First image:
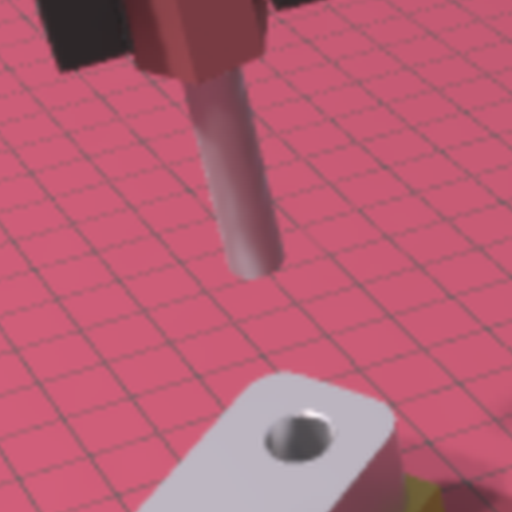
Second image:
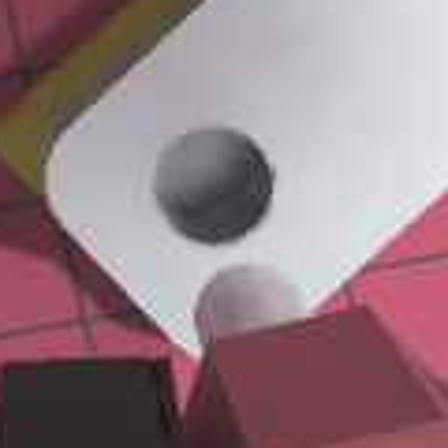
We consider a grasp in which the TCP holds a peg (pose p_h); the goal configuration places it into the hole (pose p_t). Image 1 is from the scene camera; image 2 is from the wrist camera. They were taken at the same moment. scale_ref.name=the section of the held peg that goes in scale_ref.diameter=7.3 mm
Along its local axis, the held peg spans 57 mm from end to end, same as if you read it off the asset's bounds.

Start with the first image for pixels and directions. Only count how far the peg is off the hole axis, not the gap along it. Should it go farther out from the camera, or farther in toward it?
Farther in toward the camera, 3.4 mm.
